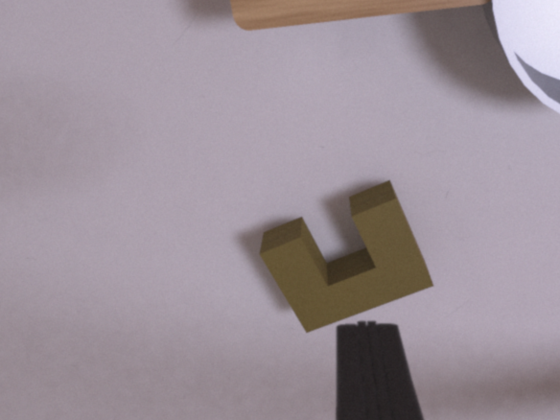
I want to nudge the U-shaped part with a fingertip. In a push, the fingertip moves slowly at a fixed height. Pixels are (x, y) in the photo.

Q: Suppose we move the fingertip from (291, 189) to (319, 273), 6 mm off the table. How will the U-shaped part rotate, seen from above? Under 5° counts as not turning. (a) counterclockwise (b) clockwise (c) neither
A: a
